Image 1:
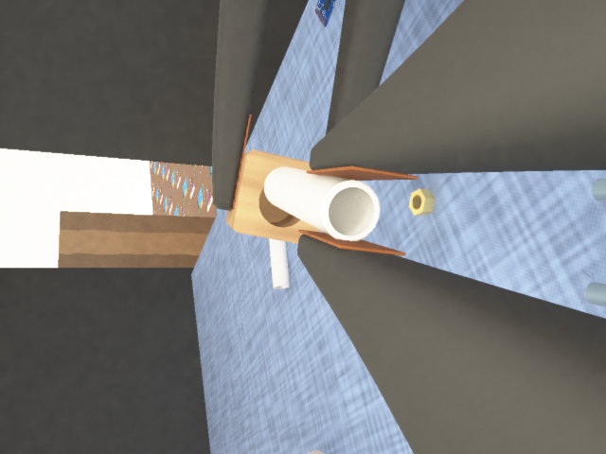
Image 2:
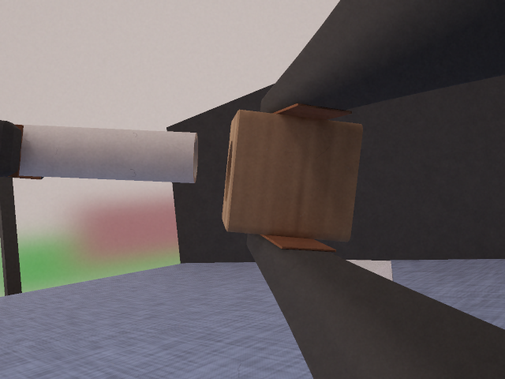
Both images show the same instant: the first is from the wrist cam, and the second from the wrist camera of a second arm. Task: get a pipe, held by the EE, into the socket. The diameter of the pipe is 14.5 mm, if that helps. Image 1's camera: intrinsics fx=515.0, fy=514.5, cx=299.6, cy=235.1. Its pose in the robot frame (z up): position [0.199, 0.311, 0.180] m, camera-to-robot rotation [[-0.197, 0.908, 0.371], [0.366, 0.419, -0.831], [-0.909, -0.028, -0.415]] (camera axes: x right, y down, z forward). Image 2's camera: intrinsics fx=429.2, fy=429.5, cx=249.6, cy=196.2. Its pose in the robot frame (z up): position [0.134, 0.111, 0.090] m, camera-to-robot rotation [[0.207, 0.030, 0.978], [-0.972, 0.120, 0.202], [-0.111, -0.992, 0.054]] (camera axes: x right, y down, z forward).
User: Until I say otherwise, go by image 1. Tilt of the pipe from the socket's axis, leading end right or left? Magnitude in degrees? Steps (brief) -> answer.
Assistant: Leading end at (284, 187)
50 mm back along its center line: (328, 203)
If it were straight, that would be at (321, 188)
The difference has a component of 7.9 px right
At about 3.69 px/mm, that's 7.9 / 3.69 = 2.1 mm
Its rear end leans asin(2.1 / 50) = 2° that way, so its leading end points left
=> Left, 2°

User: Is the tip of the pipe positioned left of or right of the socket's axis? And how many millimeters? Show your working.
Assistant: Leading end at (284, 187), socket at (283, 202)
Gap along the axis ≈ 10.2 mm
Pushed straight in, it lands at (279, 187)
Its miss has a component of 4.4 px left
Scale that way ≈ 2.63 px/mm
Offset = 4.4 / 2.63 = 1.7 mm
=> Left, 1.7 mm

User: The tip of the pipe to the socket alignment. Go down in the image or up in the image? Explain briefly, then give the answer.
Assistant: Leading end at (284, 187), socket at (283, 202)
Gap along the axis ≈ 10.2 mm
Pushed straight in, it lands at (279, 187)
Its miss has a component of 15.3 px up in the image
Scale that way ≈ 2.67 px/mm
Offset = 15.3 / 2.67 = 5.7 mm
=> Down

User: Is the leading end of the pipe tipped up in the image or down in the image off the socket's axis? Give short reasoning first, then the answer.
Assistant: Leading end at (284, 187)
50 mm back along its center line: (328, 203)
If it were straight, that would be at (321, 188)
The difference has a component of 15.2 px down in the image
At about 3.83 px/mm, that's 15.2 / 3.83 = 4.0 mm
Its rear end leans asin(4.0 / 50) = 5° that way, so its leading end points up in the image
=> Up
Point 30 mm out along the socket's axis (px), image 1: (301, 205)
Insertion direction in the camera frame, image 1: [-0.22, -0.10, 0.97]
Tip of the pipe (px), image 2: (195, 158)
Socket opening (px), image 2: (228, 171)
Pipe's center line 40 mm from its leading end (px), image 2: (54, 151)
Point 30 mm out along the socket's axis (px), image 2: (127, 160)
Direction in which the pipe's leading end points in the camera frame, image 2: [1.00, 0.04, 0.04]
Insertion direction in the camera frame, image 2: [0.99, 0.10, 0.11]
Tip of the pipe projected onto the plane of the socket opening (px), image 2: (230, 161)
